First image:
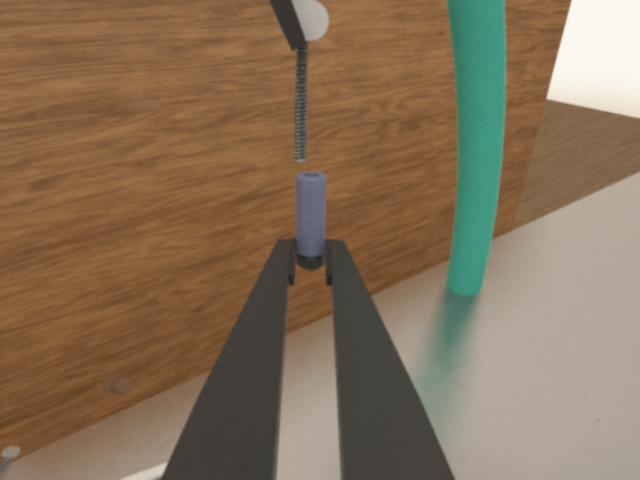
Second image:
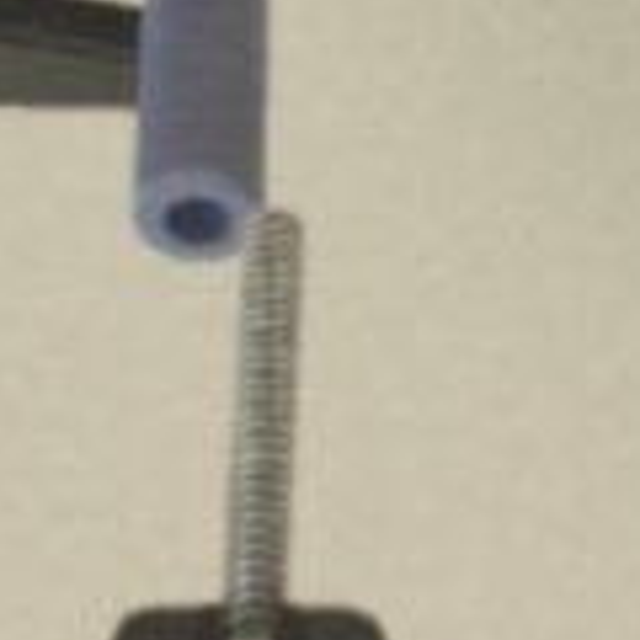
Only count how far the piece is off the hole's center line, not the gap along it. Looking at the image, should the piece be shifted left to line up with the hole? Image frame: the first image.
No

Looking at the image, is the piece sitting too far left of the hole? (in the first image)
Yes

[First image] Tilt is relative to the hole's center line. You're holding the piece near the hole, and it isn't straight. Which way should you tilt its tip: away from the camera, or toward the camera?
toward

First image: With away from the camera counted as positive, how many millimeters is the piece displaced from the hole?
4.9 mm

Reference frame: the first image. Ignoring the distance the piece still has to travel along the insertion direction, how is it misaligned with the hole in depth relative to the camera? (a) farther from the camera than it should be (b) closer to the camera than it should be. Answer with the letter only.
a

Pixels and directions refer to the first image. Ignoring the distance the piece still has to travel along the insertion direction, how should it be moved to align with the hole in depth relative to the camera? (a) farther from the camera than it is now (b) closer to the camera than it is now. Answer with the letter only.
b
